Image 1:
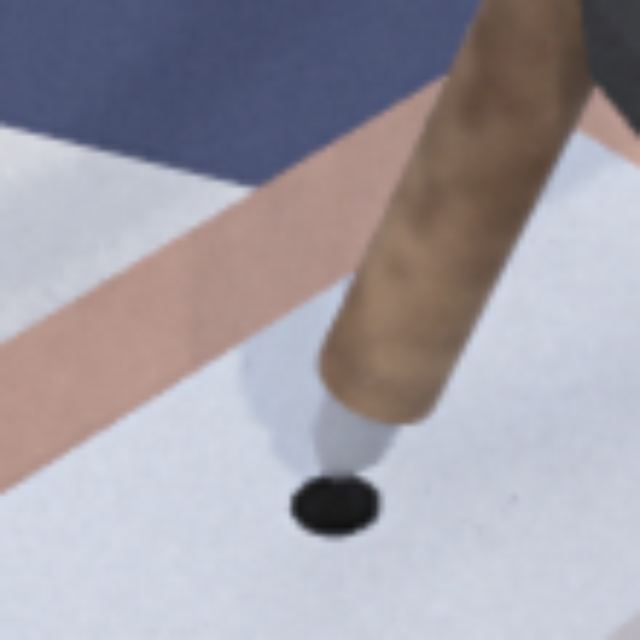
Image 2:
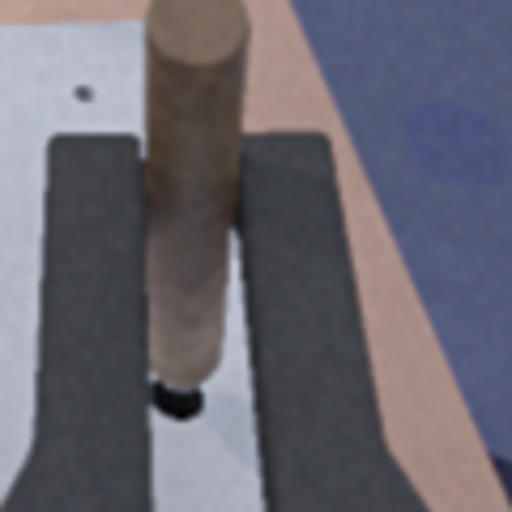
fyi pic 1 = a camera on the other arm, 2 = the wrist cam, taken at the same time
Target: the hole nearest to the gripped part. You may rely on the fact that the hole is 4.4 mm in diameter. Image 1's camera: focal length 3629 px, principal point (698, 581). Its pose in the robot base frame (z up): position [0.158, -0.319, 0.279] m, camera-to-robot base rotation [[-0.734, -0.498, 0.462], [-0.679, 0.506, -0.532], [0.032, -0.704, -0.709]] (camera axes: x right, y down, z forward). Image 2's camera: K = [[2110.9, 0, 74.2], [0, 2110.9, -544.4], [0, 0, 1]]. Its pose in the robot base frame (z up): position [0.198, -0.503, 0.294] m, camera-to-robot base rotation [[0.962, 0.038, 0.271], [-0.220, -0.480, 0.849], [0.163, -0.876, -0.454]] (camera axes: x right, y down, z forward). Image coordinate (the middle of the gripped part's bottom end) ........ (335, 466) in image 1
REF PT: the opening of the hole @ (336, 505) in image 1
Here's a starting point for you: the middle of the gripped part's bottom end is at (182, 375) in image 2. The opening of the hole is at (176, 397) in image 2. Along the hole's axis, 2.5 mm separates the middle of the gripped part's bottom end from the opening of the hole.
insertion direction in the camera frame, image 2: [-0.16, 0.88, 0.45]
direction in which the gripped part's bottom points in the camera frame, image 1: [-0.40, 0.67, 0.62]
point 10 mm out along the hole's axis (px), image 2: (201, 307)
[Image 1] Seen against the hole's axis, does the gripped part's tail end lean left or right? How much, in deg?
right, 22°
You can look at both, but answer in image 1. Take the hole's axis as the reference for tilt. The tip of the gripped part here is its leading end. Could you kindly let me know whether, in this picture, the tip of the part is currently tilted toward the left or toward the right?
The tip is tilted toward the left.
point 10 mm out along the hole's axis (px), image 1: (327, 348)
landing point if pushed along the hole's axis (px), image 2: (176, 397)
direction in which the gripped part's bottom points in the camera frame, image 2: [0.02, 0.69, 0.72]
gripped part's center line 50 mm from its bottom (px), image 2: (195, 60)
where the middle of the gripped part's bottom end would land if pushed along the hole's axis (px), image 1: (337, 505)
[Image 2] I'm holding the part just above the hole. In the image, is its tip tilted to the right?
Yes
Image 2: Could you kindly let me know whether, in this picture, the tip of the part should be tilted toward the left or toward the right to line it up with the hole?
The tip should be tilted toward the left.
